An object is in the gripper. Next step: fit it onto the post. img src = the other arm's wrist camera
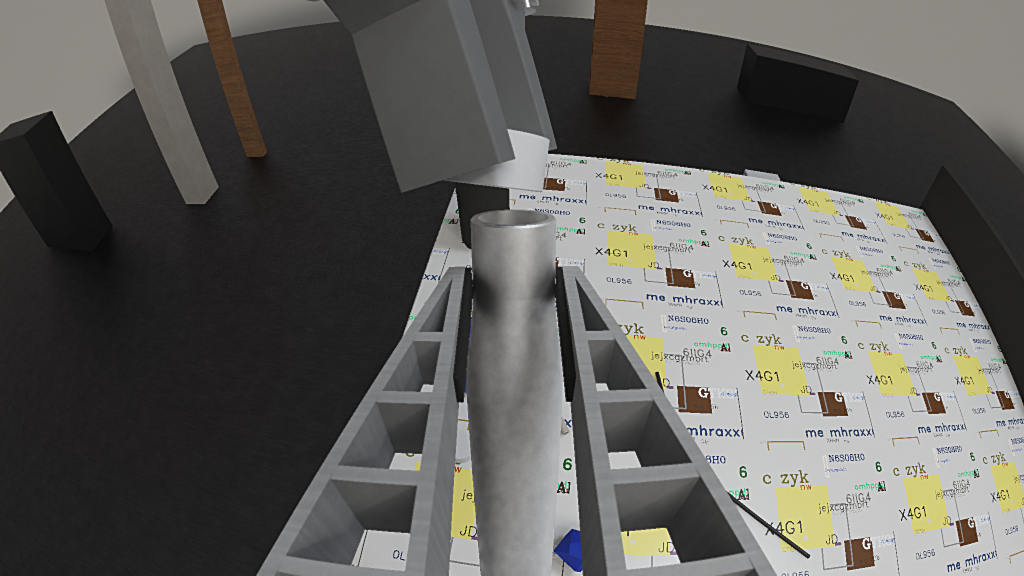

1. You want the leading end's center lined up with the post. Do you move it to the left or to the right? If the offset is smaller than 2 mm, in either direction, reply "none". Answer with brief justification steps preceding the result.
Leading end at (485, 184), post at (513, 217)
Gap along the axis ≈ 8.1 mm
Pushed straight on, it lands at (486, 219)
Its miss has a component of 27.1 px to the left
Scale that way ≈ 4.29 px/mm
Offset = 27.1 / 4.29 = 6.3 mm
Answer: Right
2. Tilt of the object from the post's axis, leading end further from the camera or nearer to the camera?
Nearer
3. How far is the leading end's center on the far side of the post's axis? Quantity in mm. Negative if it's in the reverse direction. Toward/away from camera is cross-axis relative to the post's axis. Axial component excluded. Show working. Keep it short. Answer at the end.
Leading end at (485, 184), post at (513, 217)
Gap along the axis ≈ 8.1 mm
Pushed straight on, it lands at (486, 219)
Its miss has a component of 1.9 px nearer to the camera
Scale that way ≈ 0.88 px/mm
Offset = 1.9 / 0.88 = 2.2 mm
Answer: -2.2
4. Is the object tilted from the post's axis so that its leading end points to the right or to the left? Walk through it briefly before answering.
Leading end at (485, 184)
10 mm back along its center line: (491, 141)
If it were straight, that would be at (484, 141)
The difference has a component of 6.3 px to the right
At about 4.44 px/mm, that's 6.3 / 4.44 = 1.4 mm
Its rear end leans asin(1.4 / 10) = 8° that way, so its leading end points to the left
Answer: Left
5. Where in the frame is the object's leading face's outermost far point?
(486, 184)
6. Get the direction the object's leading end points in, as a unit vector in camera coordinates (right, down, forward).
[-0.13, 0.97, 0.21]
